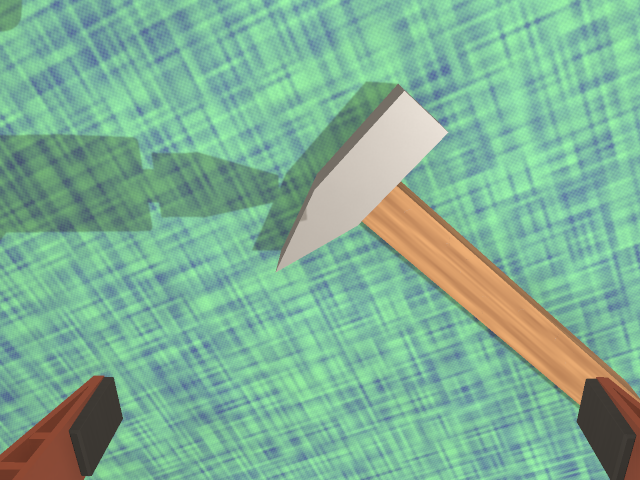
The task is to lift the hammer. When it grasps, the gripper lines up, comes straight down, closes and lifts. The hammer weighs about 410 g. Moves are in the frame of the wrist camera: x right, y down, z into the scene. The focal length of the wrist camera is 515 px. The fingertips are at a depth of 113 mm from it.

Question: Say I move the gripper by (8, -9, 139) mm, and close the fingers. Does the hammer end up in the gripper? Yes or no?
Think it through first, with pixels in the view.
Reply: Open fingertips: (244, 293) and (451, 292)
Their height above the table: 14 mm
Way in: a finger hits the hammer at (453, 298).
Answer: No

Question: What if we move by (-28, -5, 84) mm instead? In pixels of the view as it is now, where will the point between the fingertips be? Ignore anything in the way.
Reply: (262, 317)

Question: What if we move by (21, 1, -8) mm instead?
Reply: (451, 413)

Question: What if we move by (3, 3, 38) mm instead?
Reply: (350, 368)

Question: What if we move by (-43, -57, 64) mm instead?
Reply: (210, 175)

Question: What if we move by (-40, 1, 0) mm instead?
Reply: (162, 403)

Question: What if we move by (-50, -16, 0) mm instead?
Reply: (117, 325)

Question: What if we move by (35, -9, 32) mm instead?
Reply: (464, 331)
